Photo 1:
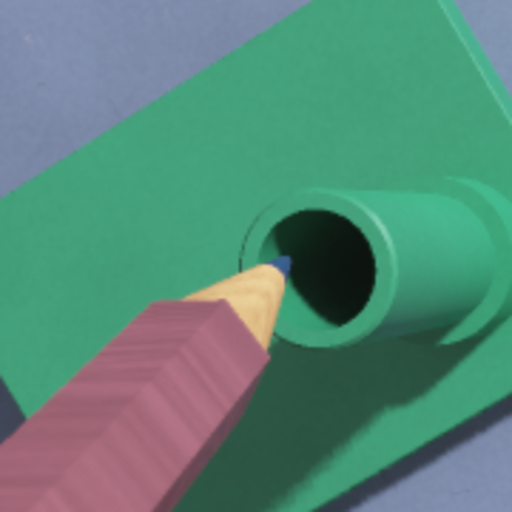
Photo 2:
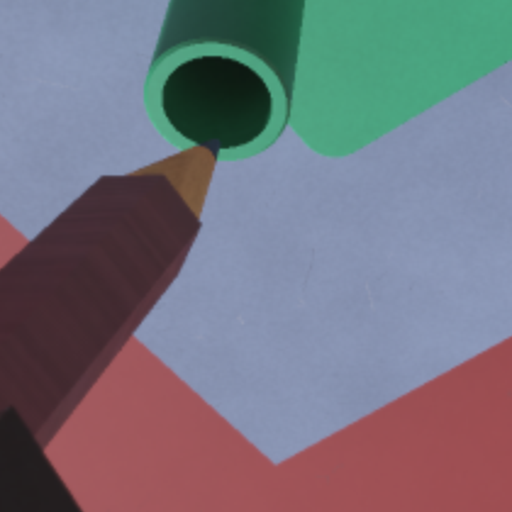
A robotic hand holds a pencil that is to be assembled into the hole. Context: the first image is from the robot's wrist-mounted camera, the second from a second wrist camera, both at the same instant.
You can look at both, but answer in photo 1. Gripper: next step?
Swing the pencil's rear end 16° up in the image and 5° away from the camera, pivoting on its leading end. Move the pencil 1 mm down in the image. Then push it straight in.
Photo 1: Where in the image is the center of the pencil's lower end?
(285, 261)
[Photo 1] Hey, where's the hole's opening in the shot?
(316, 270)
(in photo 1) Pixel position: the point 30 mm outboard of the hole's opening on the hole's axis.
(168, 282)
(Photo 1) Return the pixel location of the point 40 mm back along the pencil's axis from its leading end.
(129, 437)
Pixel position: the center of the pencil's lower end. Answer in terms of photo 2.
(215, 143)
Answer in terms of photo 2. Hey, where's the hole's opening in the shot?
(217, 103)
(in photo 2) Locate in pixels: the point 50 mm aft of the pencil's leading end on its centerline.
(30, 346)
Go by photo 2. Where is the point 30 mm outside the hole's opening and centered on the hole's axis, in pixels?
(181, 272)
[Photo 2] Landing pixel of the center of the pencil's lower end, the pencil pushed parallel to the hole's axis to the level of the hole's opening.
(222, 110)
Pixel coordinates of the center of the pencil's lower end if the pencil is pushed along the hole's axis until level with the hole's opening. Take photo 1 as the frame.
(312, 259)
